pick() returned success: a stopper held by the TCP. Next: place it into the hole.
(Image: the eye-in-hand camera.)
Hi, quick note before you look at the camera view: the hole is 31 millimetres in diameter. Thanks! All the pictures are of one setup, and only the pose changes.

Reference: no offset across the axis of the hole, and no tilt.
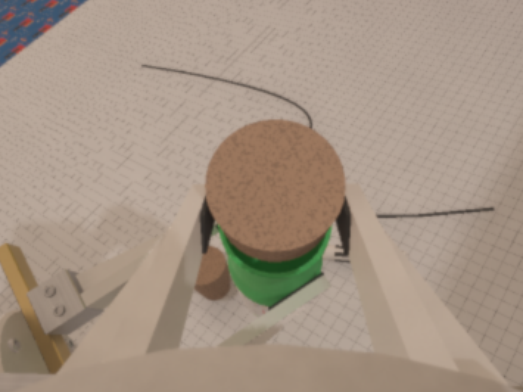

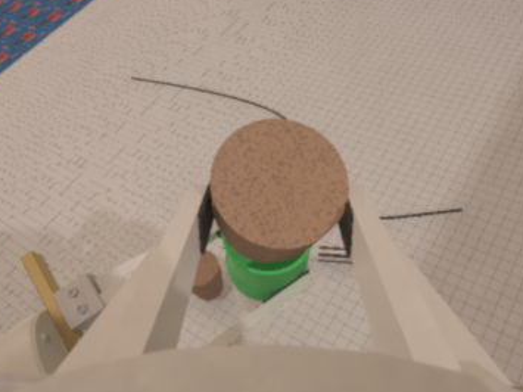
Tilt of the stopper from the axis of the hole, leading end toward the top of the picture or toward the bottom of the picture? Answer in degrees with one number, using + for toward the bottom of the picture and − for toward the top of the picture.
1

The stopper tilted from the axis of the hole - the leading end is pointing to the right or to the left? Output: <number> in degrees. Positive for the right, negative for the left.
-7
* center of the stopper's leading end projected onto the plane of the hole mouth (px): [262, 244]
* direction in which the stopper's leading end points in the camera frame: [-0.07, 0.35, 0.93]

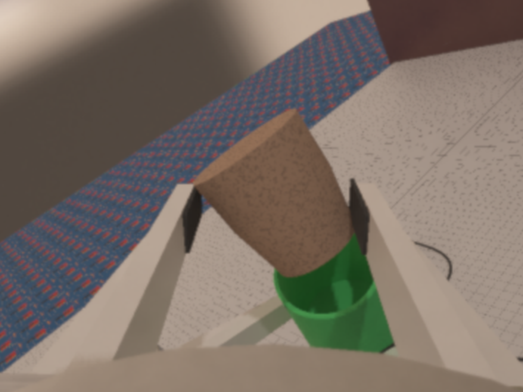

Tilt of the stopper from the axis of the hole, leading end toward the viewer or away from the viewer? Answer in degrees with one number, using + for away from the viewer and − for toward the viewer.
-31

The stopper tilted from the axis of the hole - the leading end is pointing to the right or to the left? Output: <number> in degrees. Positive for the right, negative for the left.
10
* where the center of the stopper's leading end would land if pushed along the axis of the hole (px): [334, 284]
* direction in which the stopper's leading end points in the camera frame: [0.59, 0.79, 0.18]
